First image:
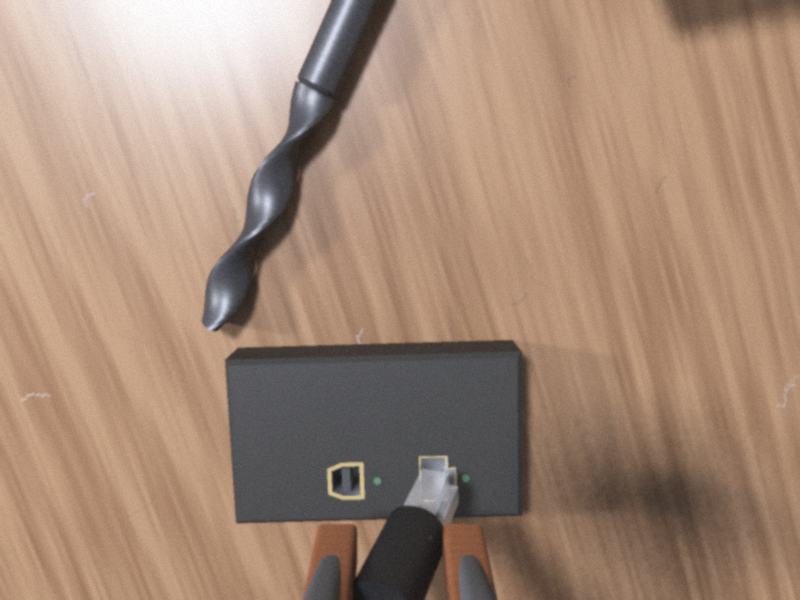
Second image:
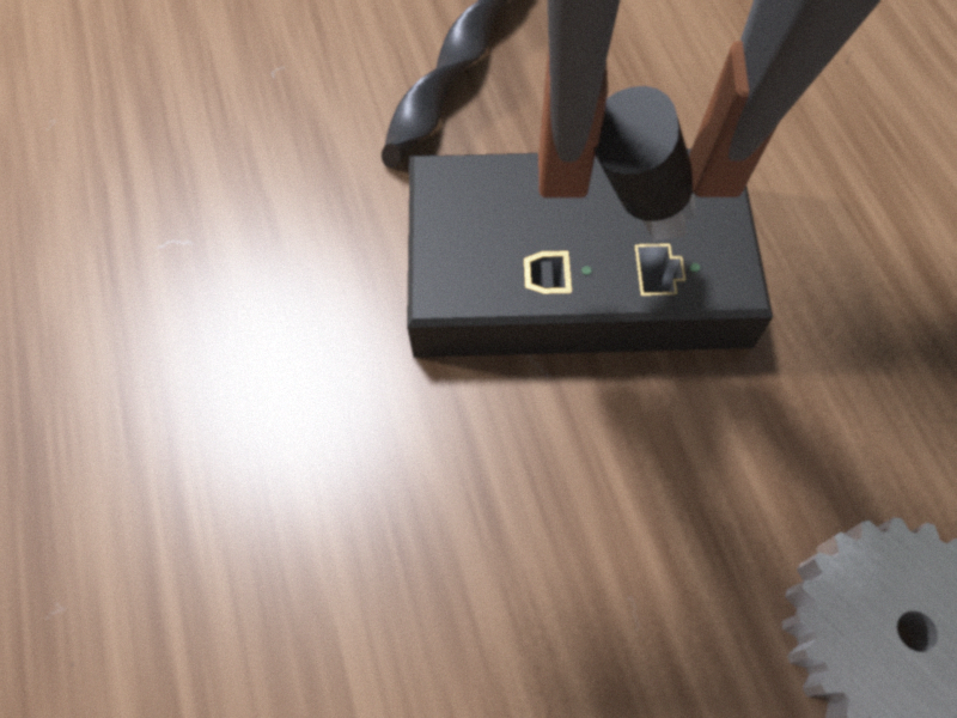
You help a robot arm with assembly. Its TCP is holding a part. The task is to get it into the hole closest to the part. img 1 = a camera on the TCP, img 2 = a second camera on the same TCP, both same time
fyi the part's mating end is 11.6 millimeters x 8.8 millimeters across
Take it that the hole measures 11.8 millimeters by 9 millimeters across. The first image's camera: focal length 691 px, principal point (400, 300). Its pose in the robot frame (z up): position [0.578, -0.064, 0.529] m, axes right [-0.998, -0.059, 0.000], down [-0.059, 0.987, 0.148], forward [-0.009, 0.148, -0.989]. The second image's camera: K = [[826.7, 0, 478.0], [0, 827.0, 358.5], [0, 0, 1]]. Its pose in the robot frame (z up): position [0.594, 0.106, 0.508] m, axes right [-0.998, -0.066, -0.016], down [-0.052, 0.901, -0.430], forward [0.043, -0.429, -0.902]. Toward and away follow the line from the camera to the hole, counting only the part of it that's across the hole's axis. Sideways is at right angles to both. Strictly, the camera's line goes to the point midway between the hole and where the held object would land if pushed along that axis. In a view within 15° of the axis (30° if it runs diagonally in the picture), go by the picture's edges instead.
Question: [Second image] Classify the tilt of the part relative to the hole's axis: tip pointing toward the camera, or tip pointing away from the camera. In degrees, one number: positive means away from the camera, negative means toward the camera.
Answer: 21
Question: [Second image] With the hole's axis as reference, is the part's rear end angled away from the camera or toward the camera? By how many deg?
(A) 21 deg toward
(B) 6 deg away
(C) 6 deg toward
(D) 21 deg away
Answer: A
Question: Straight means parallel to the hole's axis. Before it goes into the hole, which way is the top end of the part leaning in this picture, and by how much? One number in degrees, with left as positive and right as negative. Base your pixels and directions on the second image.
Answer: 13°
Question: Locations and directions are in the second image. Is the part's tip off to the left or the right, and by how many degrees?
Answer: The right, 13°
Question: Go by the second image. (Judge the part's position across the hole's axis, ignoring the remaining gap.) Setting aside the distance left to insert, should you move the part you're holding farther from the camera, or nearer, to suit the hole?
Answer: Nearer
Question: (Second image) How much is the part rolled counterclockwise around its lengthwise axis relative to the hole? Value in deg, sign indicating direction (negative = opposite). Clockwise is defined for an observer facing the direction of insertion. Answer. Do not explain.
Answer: -2
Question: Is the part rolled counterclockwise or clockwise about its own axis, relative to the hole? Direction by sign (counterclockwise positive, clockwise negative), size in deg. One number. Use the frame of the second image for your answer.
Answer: -2
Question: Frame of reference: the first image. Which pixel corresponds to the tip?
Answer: (436, 490)
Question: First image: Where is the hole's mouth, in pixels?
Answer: (433, 478)
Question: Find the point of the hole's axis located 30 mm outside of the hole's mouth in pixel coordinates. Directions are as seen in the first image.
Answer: (440, 533)
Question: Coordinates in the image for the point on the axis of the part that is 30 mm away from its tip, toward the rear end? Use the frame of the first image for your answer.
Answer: (394, 579)
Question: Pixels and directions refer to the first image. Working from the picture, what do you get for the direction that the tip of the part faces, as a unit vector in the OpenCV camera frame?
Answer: [0.33, -0.38, 0.87]
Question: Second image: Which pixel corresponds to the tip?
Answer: (667, 211)
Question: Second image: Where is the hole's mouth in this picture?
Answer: (655, 269)
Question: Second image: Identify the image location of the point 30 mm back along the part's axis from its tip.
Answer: (642, 151)
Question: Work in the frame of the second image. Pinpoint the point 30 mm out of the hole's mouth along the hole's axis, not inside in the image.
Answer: (684, 182)
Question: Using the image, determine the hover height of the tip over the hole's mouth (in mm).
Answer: 15.7 mm
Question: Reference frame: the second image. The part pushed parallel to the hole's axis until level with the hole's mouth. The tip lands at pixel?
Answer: (653, 254)
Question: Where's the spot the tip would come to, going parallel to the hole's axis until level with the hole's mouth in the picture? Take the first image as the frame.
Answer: (433, 465)
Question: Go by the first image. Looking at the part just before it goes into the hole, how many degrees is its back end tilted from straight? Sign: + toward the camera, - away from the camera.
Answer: -12°
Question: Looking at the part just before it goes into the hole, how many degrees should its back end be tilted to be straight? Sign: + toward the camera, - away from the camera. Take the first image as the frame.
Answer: +12°
